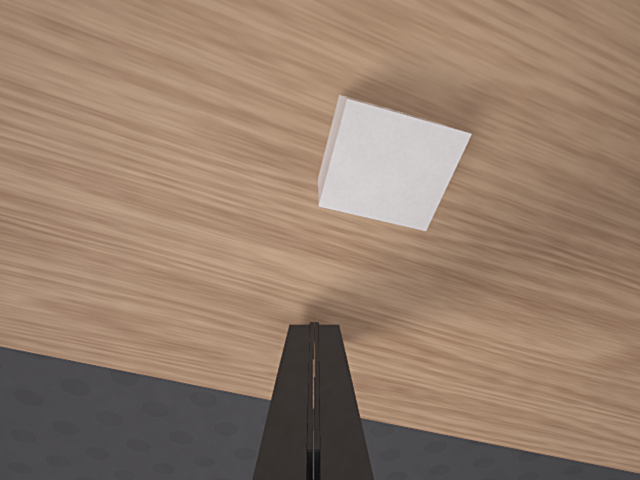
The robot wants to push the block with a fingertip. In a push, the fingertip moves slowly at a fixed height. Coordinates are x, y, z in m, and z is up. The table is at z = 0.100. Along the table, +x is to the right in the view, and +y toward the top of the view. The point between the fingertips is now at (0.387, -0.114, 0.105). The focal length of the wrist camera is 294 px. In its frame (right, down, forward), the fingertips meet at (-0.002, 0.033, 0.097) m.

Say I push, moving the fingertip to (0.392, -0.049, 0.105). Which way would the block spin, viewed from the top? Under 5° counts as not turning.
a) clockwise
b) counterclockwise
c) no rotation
a

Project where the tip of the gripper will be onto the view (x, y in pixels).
(332, 134)

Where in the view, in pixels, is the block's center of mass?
(380, 160)
